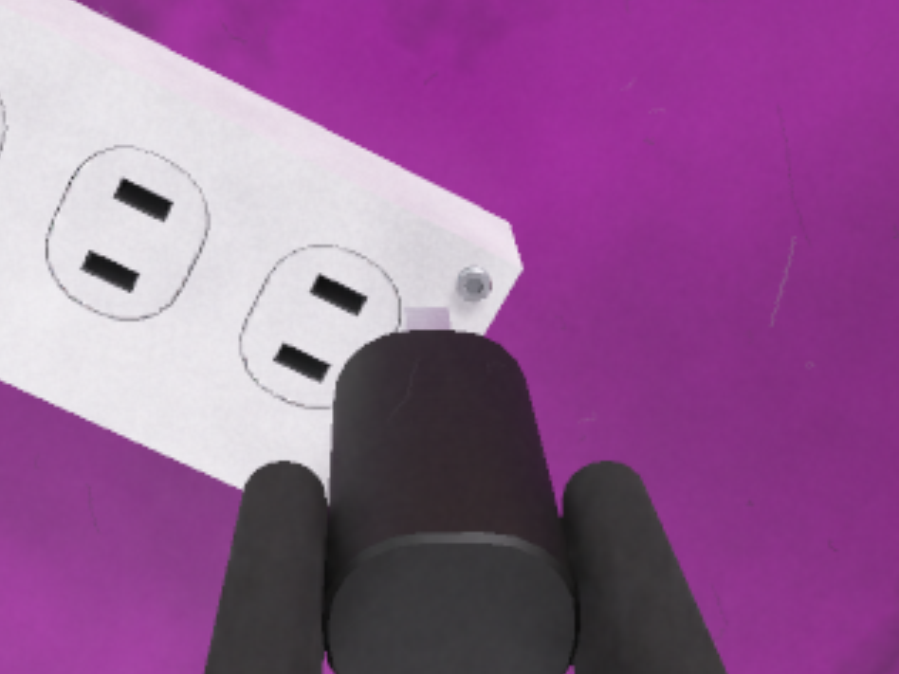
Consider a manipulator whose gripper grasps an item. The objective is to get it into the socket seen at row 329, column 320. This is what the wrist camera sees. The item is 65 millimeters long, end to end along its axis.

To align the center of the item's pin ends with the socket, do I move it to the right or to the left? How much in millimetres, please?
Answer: left, 16 mm
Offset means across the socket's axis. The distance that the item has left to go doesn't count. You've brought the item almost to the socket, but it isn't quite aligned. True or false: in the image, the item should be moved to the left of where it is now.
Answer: True
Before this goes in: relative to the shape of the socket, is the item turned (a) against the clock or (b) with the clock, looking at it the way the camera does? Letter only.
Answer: a
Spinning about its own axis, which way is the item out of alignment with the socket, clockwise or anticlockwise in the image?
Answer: It's out anticlockwise.
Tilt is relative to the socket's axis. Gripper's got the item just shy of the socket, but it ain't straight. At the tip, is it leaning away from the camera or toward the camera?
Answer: Toward
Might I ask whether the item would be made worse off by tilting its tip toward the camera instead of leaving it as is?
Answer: Yes
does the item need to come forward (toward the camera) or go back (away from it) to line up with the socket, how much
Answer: back, 2 mm
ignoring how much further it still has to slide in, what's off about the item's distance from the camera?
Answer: it's too close
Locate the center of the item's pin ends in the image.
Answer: x=425, y=350
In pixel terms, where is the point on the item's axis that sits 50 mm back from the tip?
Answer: x=443, y=546
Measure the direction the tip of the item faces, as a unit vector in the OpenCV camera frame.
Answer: [-0.01, -0.42, 0.91]
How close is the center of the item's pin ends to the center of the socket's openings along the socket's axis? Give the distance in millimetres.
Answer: 12 mm
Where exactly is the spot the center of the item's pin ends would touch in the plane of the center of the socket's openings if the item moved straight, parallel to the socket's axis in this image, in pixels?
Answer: x=423, y=322
